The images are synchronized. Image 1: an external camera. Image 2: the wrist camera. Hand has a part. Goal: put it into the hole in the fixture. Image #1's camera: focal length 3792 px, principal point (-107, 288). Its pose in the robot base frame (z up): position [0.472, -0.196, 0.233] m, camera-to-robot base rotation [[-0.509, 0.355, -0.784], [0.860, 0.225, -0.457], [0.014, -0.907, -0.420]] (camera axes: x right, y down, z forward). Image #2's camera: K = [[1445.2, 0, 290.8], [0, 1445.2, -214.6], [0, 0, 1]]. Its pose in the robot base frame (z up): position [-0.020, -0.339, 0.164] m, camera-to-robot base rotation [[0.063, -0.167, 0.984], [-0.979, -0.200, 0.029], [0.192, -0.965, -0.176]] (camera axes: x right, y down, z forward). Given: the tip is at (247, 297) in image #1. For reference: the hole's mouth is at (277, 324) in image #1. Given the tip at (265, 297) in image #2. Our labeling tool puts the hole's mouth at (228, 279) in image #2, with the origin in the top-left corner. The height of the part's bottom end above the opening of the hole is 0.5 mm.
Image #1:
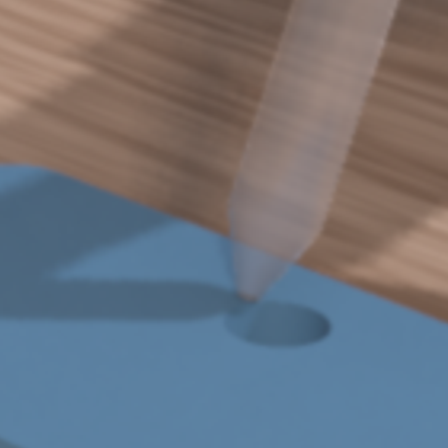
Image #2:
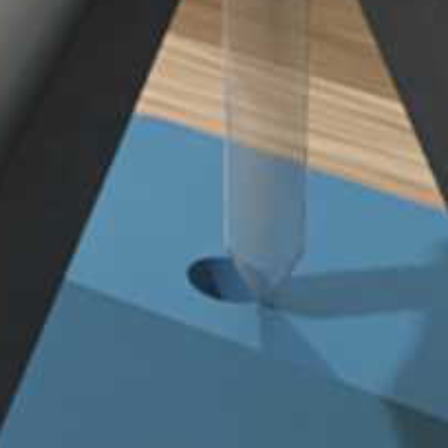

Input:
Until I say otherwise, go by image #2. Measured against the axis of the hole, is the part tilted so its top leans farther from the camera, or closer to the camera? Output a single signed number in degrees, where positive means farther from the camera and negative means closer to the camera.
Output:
-15
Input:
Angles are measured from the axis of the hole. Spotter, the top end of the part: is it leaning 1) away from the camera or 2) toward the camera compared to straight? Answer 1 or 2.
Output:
2
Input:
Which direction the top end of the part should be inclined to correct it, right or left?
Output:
It should be inclined to the right.
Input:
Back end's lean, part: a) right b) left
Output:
b
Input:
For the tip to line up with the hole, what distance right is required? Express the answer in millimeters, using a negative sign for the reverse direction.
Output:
-5.0
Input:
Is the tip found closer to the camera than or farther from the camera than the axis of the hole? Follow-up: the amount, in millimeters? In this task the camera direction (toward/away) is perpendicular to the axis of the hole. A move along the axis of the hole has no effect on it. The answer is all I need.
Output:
closer, 3.2 mm
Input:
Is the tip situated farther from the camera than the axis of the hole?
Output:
no
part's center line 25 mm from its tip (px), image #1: (322, 69)
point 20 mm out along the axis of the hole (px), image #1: (288, 142)
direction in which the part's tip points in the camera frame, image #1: [-0.28, 0.92, 0.27]
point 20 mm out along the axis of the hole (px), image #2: (258, 135)
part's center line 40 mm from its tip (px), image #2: (267, 29)
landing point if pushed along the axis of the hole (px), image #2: (264, 300)
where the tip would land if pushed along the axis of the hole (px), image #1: (247, 301)
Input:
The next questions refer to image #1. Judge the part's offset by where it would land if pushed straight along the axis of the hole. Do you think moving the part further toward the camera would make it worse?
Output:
No
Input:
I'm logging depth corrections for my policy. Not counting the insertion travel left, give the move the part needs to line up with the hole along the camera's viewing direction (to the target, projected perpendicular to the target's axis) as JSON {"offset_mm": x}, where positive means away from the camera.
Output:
{"offset_mm": -5.0}
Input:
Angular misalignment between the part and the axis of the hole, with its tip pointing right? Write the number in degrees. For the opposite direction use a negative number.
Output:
-14
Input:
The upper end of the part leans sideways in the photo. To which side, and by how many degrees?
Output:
Right, 14°
